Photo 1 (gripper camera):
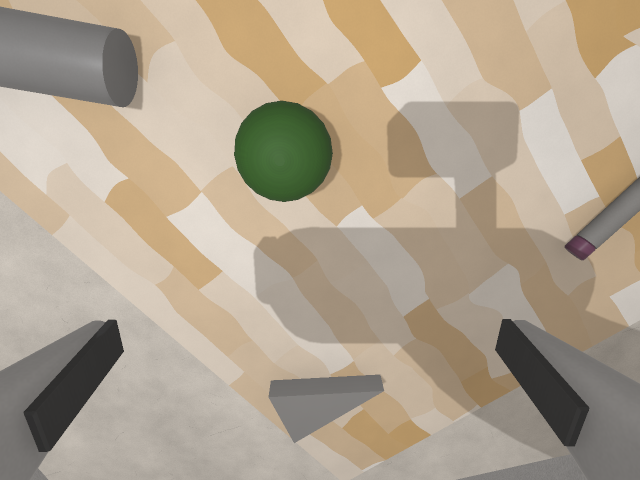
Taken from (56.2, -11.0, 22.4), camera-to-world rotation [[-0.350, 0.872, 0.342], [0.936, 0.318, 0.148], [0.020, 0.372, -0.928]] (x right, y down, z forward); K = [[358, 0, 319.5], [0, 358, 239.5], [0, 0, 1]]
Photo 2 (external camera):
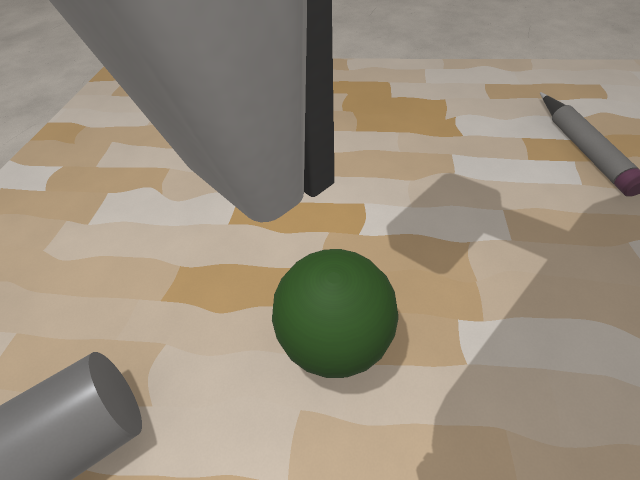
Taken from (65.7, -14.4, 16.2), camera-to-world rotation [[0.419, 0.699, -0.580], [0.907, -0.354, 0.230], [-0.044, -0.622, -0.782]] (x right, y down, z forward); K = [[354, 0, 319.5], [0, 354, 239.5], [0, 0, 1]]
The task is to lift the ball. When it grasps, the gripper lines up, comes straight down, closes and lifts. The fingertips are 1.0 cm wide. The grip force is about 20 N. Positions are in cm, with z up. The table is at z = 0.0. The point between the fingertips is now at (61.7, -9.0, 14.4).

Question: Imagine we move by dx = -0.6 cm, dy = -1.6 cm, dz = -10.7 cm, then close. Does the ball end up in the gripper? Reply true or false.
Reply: false

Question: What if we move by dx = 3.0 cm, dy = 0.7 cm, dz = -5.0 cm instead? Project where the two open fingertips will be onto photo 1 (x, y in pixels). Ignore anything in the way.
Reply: (183, 322) and (419, 321)

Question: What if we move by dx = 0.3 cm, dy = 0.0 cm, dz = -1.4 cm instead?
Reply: (142, 313) and (472, 313)
